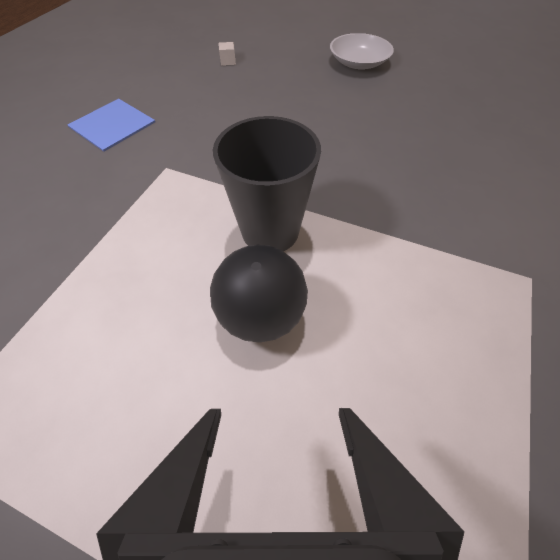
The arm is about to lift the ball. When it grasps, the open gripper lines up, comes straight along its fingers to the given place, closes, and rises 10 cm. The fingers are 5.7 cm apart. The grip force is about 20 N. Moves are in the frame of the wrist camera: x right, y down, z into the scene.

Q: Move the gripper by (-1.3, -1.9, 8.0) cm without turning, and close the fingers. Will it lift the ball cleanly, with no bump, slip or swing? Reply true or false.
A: false

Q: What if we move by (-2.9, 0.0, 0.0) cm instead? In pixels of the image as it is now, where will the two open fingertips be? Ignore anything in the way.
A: (162, 411) and (279, 410)
